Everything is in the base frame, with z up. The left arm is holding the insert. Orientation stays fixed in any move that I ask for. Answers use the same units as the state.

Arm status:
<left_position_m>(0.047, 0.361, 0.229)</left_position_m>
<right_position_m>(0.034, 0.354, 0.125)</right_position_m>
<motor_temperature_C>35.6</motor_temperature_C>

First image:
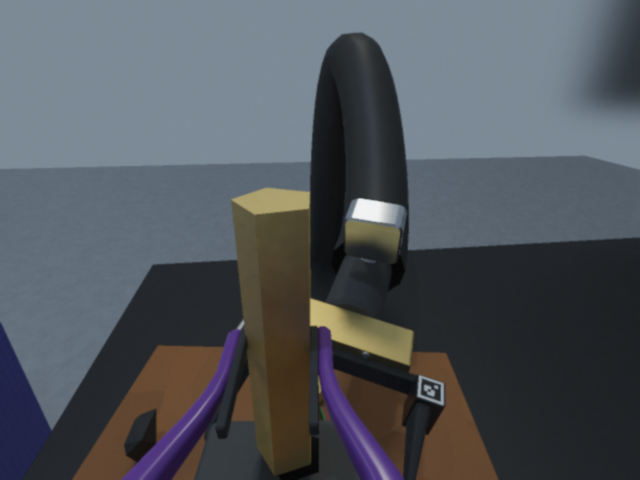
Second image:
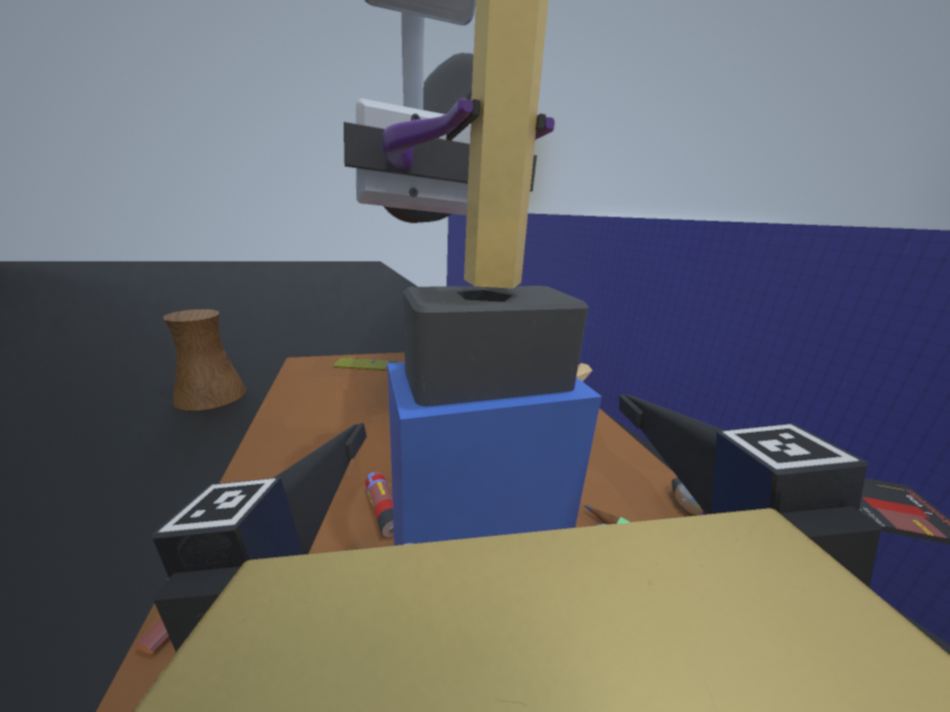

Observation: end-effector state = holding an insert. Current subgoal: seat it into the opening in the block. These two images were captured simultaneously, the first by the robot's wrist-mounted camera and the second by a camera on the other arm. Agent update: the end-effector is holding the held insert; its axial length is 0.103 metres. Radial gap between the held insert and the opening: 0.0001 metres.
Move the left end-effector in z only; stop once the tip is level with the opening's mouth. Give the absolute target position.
(0.047, 0.361, 0.224)

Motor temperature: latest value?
35.6 C
